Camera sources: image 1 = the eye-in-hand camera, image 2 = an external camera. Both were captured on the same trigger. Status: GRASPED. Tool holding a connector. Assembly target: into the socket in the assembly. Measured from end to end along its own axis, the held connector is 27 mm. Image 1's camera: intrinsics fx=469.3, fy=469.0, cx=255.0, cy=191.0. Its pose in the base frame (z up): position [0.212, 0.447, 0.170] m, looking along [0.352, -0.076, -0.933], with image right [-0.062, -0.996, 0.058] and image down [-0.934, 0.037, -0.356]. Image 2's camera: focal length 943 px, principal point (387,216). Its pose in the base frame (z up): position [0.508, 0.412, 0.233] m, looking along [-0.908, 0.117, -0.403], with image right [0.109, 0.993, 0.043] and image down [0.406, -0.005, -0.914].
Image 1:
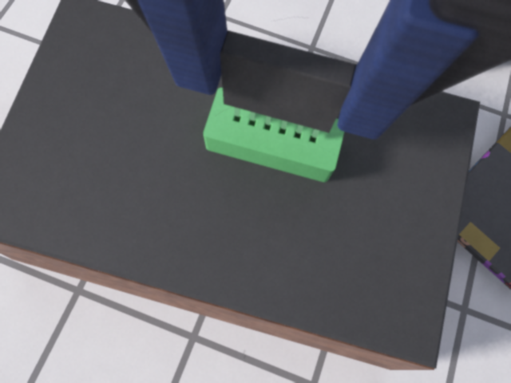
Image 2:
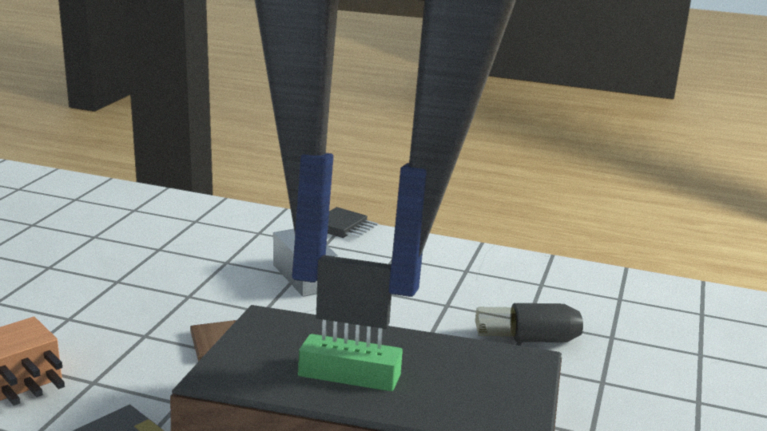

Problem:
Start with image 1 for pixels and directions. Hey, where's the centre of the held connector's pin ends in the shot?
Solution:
(275,124)

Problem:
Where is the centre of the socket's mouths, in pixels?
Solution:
(275,128)

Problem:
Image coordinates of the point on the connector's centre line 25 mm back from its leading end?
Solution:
(287,63)

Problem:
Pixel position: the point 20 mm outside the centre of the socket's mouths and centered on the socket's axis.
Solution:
(283,84)

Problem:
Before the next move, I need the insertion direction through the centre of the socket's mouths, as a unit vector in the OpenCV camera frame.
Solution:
[-0.03, 0.26, 0.96]

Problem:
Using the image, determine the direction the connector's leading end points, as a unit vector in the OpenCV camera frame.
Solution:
[-0.04, 0.27, 0.96]

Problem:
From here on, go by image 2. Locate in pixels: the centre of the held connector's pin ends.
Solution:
(351,343)

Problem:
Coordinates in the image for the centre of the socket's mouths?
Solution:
(351,349)

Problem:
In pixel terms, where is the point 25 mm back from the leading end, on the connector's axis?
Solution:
(355,267)

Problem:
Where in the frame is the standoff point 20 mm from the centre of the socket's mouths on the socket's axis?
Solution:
(354,289)

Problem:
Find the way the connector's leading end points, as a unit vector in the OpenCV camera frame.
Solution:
[-0.06, 0.95, 0.31]

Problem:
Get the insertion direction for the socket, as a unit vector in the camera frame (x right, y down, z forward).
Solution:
[-0.06, 0.95, 0.31]

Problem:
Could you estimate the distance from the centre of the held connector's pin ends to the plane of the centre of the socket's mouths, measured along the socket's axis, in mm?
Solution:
1.9 mm

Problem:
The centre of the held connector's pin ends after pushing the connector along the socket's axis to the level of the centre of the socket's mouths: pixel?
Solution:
(351,349)

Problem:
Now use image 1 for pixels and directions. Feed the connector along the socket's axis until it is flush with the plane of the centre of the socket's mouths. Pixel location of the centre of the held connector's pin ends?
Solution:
(275,128)
